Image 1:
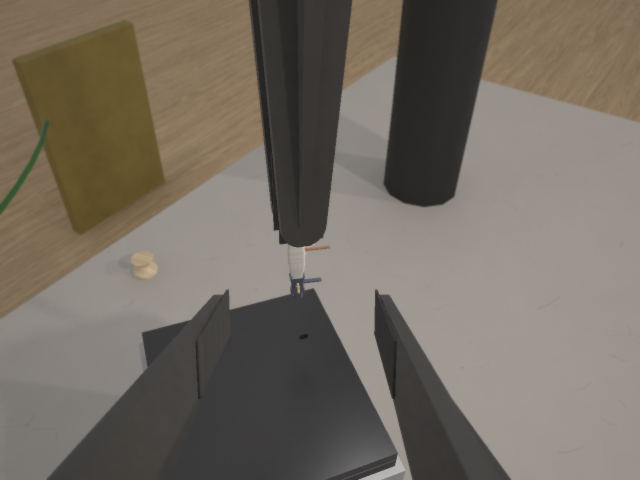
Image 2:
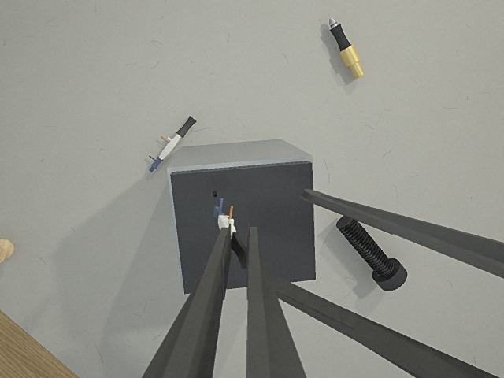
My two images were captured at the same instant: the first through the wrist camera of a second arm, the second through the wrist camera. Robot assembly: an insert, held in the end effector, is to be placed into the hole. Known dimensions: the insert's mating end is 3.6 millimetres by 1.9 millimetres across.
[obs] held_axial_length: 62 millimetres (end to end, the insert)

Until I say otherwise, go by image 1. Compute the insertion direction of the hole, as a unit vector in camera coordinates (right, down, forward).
[-0.02, 0.76, 0.65]
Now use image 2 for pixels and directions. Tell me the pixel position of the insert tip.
(215,208)
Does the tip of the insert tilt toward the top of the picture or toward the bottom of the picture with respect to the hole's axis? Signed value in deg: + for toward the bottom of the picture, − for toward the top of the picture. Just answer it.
-4
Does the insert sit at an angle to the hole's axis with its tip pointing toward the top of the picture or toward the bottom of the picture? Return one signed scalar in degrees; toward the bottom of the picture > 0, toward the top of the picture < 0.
-4
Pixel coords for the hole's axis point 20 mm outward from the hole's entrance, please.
(214,202)
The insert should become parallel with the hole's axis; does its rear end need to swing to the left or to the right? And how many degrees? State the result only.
Left, 11°
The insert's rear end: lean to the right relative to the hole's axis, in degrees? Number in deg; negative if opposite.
11
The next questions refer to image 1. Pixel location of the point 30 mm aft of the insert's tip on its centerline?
(295,252)
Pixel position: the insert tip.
(297,296)
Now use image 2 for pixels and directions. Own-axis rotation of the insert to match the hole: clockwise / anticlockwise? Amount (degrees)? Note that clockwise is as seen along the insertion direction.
Unclear from this view: somewhere between 10° clockwise and 25° anticlockwise. I'd look again from closer, or from another side.
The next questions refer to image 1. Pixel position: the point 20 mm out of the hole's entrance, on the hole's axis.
(303,304)
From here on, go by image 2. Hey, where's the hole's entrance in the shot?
(214,193)
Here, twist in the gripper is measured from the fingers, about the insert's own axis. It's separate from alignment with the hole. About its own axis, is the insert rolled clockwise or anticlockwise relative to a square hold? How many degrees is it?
Can't tell exactly from this view: somewhere between 20° clockwise and 14° anticlockwise. I'd look again from closer, or from another side.
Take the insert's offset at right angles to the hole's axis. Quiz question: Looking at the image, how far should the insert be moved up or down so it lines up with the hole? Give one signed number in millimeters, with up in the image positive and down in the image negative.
+2.3 mm
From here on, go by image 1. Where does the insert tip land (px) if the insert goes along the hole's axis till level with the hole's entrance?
(298,337)
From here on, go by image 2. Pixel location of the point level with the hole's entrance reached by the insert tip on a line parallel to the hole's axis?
(215,197)
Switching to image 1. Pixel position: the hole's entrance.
(303,336)
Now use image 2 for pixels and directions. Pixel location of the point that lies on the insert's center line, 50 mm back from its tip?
(238,247)
